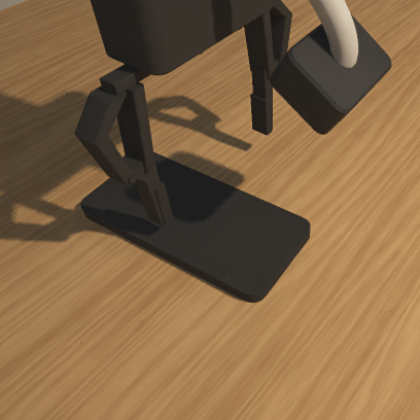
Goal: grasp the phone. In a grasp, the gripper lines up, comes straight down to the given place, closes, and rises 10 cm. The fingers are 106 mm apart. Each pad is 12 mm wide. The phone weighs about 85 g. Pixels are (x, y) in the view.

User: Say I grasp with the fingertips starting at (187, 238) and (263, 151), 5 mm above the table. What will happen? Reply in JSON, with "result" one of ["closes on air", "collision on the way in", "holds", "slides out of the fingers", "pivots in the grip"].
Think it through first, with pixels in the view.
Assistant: Way in: a finger hits the phone at (171, 238).
Answer: {"result": "collision on the way in"}
